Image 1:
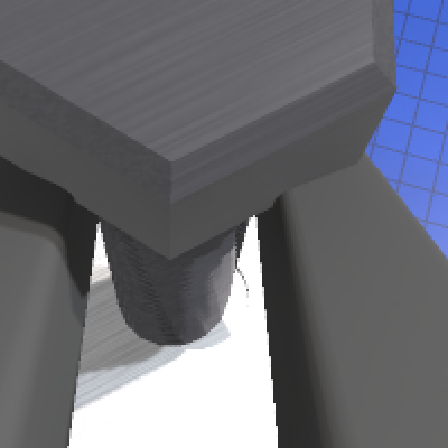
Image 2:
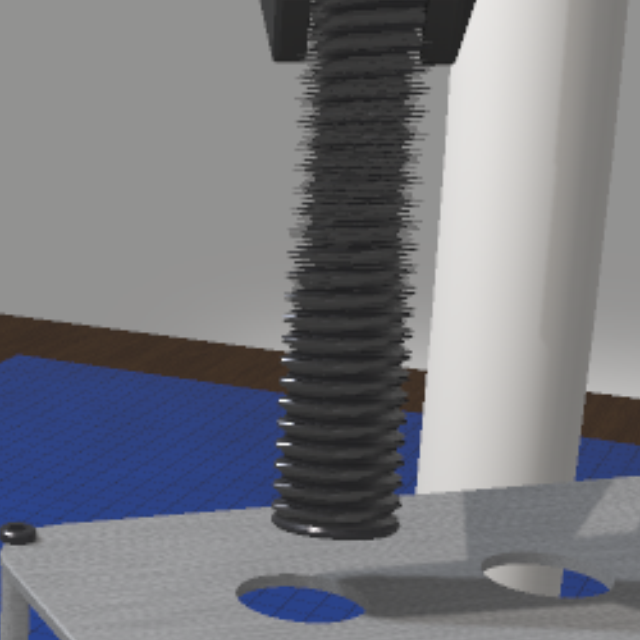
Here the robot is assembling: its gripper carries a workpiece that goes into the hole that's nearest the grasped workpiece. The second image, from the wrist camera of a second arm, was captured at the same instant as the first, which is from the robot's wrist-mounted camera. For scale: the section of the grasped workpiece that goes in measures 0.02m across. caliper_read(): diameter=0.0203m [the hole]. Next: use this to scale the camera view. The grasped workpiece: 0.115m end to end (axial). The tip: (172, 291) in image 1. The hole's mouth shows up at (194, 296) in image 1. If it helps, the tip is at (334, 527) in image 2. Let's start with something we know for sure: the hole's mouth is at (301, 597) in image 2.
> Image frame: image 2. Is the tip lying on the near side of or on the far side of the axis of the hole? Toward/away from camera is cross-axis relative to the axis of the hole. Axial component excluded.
far side
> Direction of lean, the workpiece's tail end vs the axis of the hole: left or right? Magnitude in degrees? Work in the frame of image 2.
1° left
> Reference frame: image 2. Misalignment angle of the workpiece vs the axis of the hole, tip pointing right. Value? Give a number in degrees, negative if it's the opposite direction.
1
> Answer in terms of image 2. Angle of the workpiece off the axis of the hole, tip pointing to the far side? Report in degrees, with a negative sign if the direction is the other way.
-7
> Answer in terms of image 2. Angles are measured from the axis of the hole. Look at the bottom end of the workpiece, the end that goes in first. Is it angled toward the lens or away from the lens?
toward
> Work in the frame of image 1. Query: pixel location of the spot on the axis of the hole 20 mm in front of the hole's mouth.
(195, 257)
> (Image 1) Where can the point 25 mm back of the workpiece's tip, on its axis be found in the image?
(173, 257)
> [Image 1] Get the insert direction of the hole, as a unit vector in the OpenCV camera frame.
[0.00, 0.49, 0.87]
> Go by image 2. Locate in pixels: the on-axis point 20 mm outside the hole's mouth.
(312, 476)
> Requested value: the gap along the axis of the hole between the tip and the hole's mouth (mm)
11
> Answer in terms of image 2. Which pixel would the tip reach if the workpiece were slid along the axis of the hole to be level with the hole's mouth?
(328, 593)
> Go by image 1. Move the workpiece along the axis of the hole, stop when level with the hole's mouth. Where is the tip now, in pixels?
(173, 311)
